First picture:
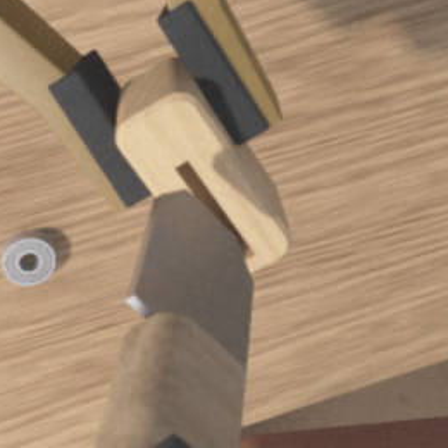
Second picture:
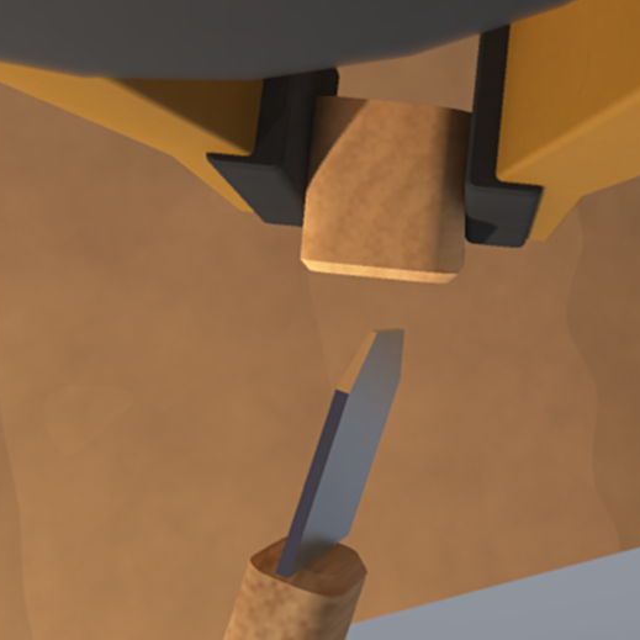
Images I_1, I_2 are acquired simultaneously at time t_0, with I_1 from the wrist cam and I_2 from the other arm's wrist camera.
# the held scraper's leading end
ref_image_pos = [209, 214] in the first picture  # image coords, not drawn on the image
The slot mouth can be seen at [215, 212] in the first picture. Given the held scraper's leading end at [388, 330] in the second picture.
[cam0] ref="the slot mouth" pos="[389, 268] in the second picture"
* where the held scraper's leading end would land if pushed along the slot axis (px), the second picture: [394, 270]
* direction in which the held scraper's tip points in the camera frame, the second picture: [0.31, -0.95, -0.02]
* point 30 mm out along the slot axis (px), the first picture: [230, 309]
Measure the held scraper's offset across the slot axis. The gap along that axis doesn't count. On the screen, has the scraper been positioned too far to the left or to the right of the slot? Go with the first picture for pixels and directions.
It has been positioned too far to the left.
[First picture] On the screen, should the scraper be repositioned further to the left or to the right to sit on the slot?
It should be repositioned further to the right.
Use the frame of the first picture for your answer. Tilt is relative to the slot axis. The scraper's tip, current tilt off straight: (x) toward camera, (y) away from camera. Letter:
x
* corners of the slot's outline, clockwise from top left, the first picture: [173, 168], [187, 160], [255, 254], [242, 261]
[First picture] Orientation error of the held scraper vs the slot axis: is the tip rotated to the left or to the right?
right
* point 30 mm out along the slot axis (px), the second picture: [370, 470]
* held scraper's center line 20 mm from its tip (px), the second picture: [344, 463]
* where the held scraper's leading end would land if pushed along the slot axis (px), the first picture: [206, 191]
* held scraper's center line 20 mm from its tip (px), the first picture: [196, 287]
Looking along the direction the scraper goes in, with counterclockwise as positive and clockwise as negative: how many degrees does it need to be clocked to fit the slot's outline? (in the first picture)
-11°
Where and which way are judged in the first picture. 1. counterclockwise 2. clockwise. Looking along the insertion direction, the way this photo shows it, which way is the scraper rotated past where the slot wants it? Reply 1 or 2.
1
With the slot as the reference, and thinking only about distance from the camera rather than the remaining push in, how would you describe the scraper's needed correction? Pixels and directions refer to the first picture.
Further from the camera
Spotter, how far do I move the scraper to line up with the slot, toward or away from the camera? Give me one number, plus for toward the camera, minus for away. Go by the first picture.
-5.5 mm
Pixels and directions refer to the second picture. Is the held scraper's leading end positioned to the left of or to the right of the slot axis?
right
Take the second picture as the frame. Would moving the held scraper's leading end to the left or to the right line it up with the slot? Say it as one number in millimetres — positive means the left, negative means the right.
0.6
